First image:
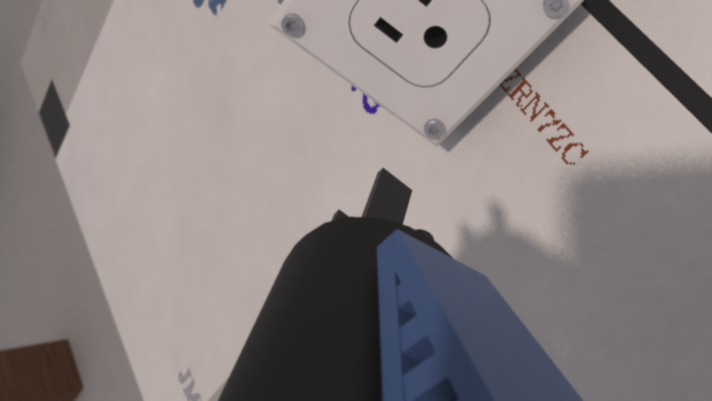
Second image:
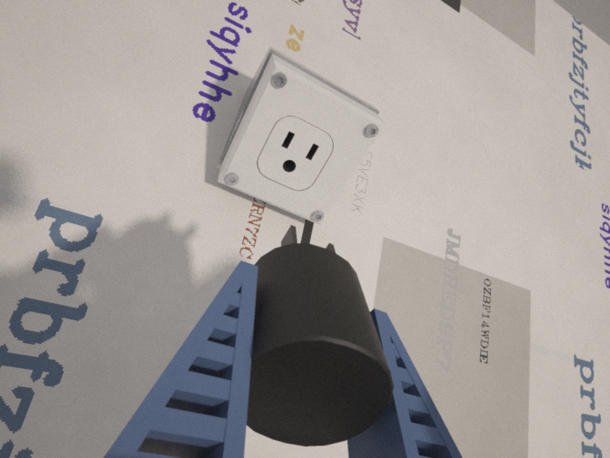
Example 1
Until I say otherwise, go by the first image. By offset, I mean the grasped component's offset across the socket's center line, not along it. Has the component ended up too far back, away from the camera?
Yes

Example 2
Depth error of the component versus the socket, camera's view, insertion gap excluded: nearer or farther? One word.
farther

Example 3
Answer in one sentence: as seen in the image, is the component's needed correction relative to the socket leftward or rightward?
Its needed correction is leftward.

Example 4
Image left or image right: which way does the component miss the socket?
Image right

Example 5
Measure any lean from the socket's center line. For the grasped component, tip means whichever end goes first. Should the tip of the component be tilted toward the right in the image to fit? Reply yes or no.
no

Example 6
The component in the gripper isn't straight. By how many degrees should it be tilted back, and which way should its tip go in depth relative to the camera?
2°, tip away from the camera

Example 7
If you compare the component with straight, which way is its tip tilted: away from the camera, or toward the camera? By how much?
Toward the camera, 2 degrees

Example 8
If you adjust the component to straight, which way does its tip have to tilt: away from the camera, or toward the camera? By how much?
Away from the camera, 2 degrees
